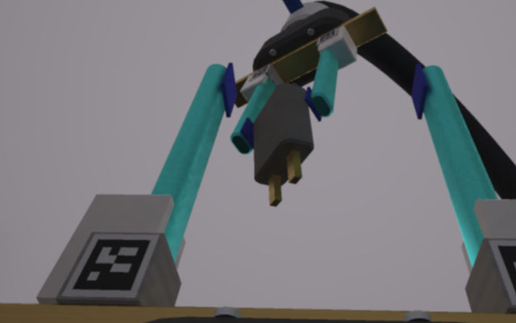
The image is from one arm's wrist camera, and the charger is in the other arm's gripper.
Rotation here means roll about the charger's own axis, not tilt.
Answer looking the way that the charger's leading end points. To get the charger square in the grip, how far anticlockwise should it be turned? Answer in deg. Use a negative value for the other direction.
+31
